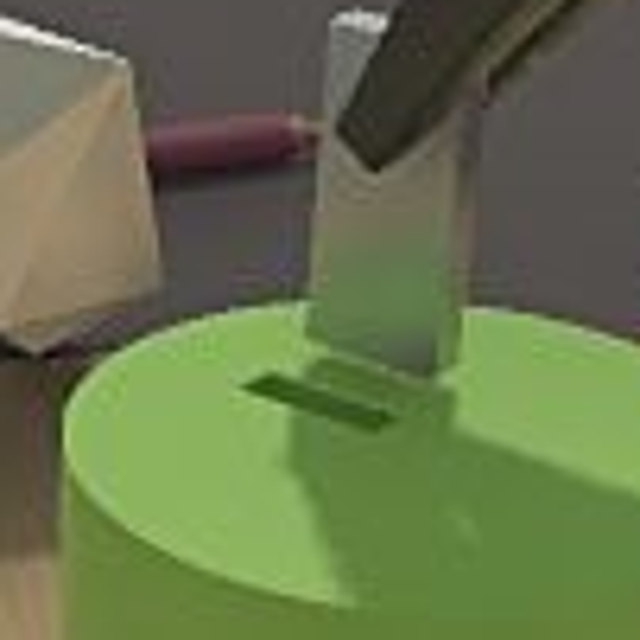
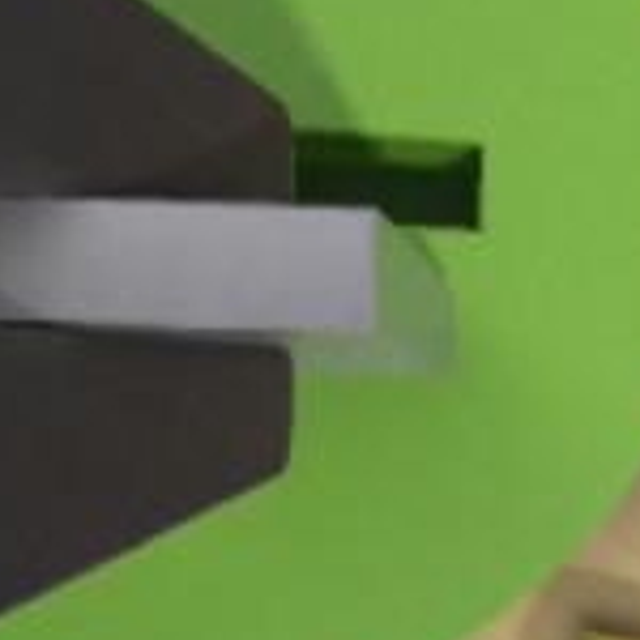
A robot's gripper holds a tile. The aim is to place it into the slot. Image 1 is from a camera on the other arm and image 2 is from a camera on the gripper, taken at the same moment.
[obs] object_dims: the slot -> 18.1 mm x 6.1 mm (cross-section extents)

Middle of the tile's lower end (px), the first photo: (380, 352)
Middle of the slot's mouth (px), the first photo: (321, 400)
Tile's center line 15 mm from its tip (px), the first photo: (391, 233)
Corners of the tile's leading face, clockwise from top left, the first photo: (304, 339), (329, 324), (458, 366), (434, 383)
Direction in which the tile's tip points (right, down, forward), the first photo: [-0.08, 0.97, 0.23]
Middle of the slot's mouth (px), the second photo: (341, 177)
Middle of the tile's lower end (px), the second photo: (315, 331)
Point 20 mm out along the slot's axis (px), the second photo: (298, 126)
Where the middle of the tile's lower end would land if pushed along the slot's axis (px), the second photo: (321, 333)
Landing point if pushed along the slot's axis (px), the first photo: (379, 372)

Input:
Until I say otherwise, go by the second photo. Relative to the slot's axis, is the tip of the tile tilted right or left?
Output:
Right

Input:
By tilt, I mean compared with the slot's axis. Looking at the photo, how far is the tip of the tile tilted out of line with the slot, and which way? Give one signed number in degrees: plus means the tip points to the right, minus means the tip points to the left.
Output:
2°

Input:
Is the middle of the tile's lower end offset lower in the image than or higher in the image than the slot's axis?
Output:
Lower

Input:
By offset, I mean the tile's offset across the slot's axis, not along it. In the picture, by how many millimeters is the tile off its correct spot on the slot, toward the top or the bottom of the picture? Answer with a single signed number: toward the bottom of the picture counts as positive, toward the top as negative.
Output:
+10.9 mm

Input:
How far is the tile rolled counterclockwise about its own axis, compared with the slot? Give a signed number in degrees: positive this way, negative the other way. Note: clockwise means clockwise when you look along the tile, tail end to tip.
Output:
1

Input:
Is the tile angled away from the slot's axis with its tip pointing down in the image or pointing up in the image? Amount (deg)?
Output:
1° down

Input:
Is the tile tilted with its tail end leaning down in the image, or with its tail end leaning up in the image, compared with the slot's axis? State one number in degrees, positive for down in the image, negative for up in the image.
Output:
-1

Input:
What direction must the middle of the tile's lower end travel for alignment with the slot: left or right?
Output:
Right

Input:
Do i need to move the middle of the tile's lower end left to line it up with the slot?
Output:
No
